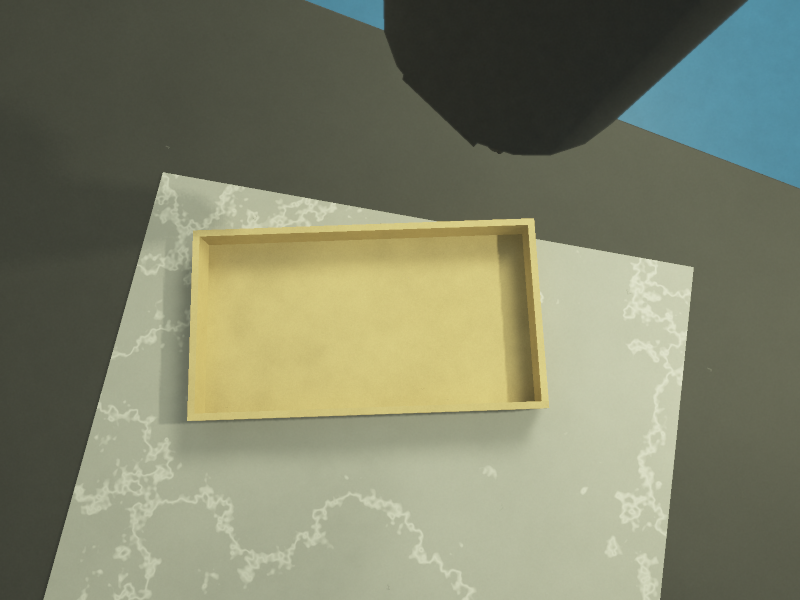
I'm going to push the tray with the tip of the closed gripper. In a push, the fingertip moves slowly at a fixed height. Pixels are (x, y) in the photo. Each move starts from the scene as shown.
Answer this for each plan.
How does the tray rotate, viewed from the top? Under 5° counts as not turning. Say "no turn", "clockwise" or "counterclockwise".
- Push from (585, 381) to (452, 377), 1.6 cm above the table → clockwise
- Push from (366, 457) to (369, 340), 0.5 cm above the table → no turn
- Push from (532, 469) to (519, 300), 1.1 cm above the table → counterclockwise
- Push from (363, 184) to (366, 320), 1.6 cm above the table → no turn
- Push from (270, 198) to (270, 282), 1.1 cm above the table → counterclockwise
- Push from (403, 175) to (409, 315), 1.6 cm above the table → clockwise
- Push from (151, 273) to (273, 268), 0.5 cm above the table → clockwise
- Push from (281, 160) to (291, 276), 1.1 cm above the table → counterclockwise
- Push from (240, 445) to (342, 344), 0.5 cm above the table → clockwise
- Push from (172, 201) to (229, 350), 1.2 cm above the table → counterclockwise
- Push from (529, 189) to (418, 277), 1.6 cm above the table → clockwise
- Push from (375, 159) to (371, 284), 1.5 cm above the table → no turn
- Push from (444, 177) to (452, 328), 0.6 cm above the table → clockwise
